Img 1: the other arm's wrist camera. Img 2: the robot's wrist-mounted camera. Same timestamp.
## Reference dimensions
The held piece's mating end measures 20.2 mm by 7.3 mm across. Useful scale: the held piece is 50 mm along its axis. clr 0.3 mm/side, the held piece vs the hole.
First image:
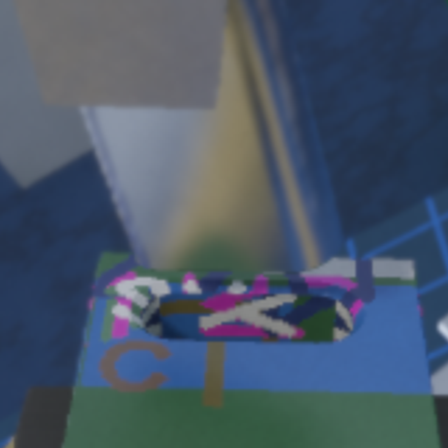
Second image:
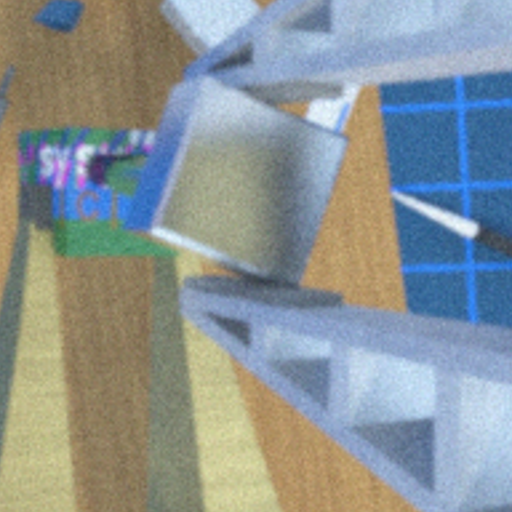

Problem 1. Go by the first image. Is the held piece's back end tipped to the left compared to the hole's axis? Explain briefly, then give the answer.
Tip at (237, 249)
10 mm back along its center line: (207, 153)
If it were straight, that would be at (238, 152)
The difference has a component of 31.2 px to the left
At about 11.85 px/mm, that's 31.2 / 11.85 = 2.6 mm
Its back end leans asin(2.6 / 10) = 15° that way, so its tip points to the right
Answer: yes
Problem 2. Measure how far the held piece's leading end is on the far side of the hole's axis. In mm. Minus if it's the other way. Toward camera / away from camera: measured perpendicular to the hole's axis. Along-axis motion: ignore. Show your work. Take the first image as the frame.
The first image: tip at (237, 249), hole at (247, 309)
The second image: tip at (147, 188), hole at (125, 169)
Let g be the gap along the axis, d the offset away from the first image's camera, and s the offset to the right in the first image
s ≈ -1.0 mm
In the first image it looks 5.3 mm out along the axis: 0.79 g + 0.61 d = 5.3
In the second image it looks 4.4 mm across the axis (down is positive): -1.0 d + 0.03 s = 4.4
Solving: g = 10.1 mm, d = -4.4 mm
Answer: -4.4
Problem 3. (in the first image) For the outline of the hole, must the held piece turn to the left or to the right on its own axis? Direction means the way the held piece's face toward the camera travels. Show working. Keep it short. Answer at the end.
Across its tip, its midline runs from (141, 249) to (341, 250)
Matched to the hole, that would run from (131, 271) to (347, 227)
So it's rolled about 20° to the left
Answer: right
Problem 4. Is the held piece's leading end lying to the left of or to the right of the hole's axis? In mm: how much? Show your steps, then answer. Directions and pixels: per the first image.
Tip at (237, 249), hole at (247, 309)
Gap along the axis ≈ 10.1 mm
Pushed straight in, it lands at (236, 338)
Its miss has a component of 10.6 px to the left
Scale that way ≈ 10.45 px/mm
Offset = 10.6 / 10.45 = 1.0 mm
Answer: left, 1.0 mm
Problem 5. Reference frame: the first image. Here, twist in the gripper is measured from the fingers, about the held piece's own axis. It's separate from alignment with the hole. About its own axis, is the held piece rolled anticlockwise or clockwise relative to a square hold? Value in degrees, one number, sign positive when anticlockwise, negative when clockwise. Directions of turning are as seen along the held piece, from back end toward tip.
-20
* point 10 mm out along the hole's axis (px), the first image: (249, 223)
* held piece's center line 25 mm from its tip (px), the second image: (192, 186)
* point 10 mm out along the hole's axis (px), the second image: (150, 168)
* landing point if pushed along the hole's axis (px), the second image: (121, 187)
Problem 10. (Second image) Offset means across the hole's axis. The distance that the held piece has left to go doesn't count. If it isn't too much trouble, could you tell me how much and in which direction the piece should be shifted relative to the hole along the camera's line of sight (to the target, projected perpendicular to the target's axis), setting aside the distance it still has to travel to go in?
1.1 mm away from the camera
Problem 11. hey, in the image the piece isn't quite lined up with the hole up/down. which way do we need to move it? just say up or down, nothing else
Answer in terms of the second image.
up
